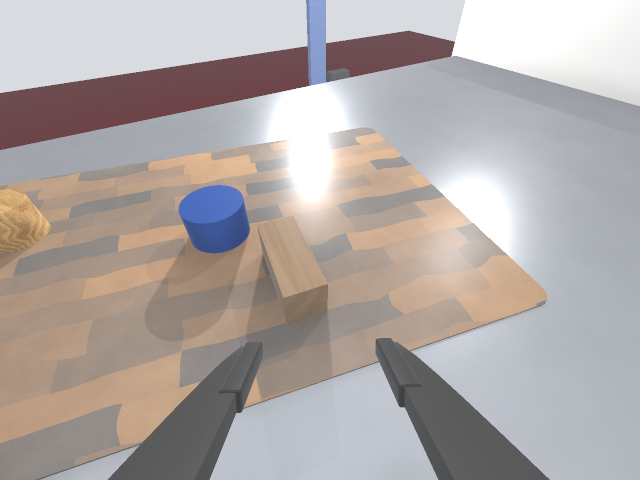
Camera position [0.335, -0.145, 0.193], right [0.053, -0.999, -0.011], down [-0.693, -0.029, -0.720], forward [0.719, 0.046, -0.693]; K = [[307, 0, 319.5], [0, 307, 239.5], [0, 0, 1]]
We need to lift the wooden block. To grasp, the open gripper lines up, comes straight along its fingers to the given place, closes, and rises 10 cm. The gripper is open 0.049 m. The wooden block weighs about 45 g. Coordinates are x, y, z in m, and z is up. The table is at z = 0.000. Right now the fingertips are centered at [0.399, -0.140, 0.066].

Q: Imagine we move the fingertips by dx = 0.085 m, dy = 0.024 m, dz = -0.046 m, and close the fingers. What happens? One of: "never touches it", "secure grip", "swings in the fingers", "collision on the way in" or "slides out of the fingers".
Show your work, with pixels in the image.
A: Open fingertips: [261, 269] and [327, 267]
Their height above the table: 0.021 m
Way in: clear.
The fingers overlap it by 0.021 m from their tips.
Width at the pads: 0.037 m
Once gripped, the pads press on it head-on.
Weight: about 45 g
Center of mass: [290, 266]
The pads can hold that.
Answer: secure grip
